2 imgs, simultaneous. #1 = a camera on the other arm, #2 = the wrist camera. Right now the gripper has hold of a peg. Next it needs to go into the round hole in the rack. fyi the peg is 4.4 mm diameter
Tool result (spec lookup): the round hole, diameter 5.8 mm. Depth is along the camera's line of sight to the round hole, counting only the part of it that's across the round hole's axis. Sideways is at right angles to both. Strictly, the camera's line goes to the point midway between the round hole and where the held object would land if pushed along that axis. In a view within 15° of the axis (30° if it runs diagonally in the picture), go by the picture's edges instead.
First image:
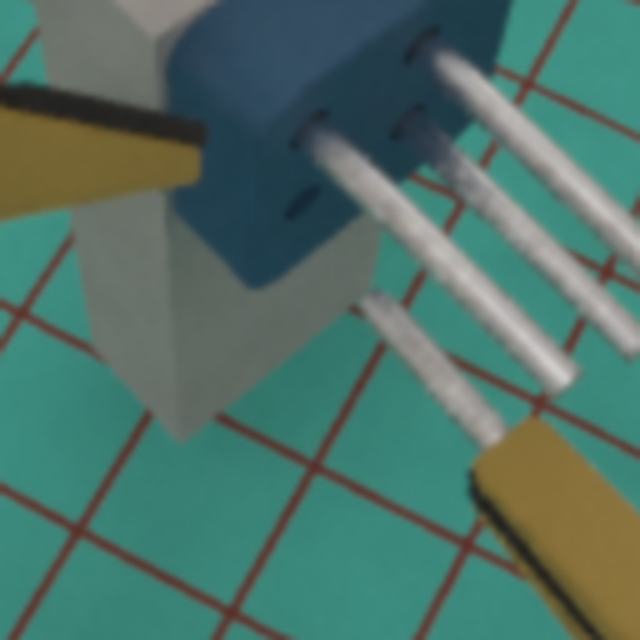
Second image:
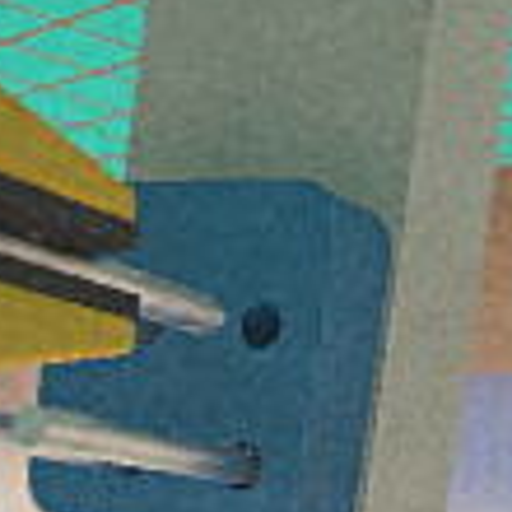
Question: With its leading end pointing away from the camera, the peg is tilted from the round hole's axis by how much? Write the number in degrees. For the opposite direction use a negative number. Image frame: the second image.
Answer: 4
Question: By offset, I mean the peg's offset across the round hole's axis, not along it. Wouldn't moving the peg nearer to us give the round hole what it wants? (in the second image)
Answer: No
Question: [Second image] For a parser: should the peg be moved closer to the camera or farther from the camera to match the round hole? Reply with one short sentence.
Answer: It should be moved farther from the camera.
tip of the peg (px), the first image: (368, 296)
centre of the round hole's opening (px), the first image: (302, 202)
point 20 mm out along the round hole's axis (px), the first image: (418, 318)
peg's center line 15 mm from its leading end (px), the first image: (453, 392)
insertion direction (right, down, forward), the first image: [-0.66, -0.70, 0.27]
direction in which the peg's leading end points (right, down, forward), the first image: [-0.61, -0.73, 0.31]
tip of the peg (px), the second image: (213, 317)
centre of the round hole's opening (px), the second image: (261, 325)
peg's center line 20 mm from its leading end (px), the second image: (115, 286)
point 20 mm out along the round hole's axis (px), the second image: (166, 293)
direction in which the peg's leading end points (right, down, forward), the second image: [0.51, 0.01, 0.86]
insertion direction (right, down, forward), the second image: [0.56, 0.03, 0.83]
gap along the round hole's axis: 14.7 mm
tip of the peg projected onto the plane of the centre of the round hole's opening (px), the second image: (280, 339)
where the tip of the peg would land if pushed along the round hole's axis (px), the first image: (284, 211)
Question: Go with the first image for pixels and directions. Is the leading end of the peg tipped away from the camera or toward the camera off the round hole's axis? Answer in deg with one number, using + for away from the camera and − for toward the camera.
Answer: 2
